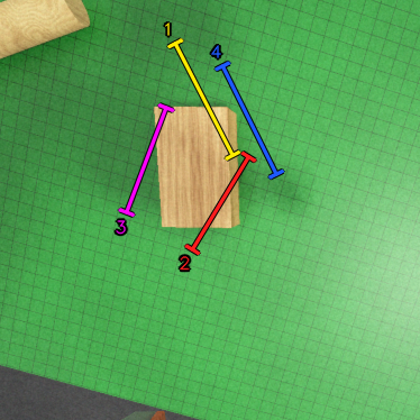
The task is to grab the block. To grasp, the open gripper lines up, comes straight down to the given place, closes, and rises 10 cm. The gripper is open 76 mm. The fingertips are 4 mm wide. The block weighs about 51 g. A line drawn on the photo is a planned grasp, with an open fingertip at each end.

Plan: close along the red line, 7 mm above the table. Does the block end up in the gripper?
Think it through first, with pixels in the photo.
Open fingertips: (192, 249) and (248, 156)
Way in: clear.
The fingers overlap it by 18 mm from their tips.
They meet a corner or a slope.
That's too steep for friction to hold.
Answer: No.
